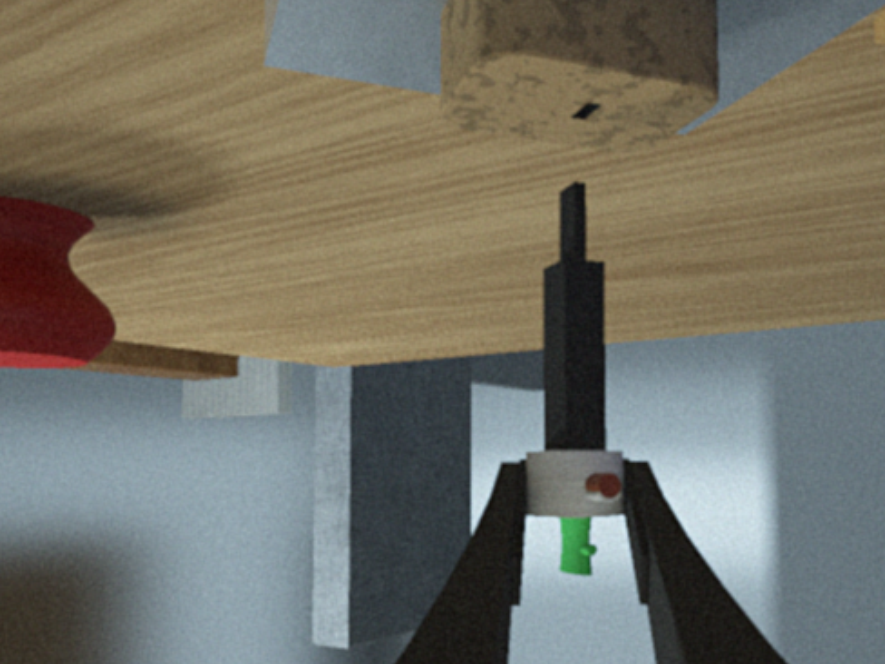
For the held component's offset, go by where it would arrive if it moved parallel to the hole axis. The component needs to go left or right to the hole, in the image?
Right
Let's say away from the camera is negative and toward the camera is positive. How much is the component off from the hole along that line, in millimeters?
-7.8 mm
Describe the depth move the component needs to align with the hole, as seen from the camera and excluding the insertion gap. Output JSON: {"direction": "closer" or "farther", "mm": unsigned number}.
{"direction": "closer", "mm": 7.8}
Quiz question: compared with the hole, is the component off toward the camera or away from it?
Away from it
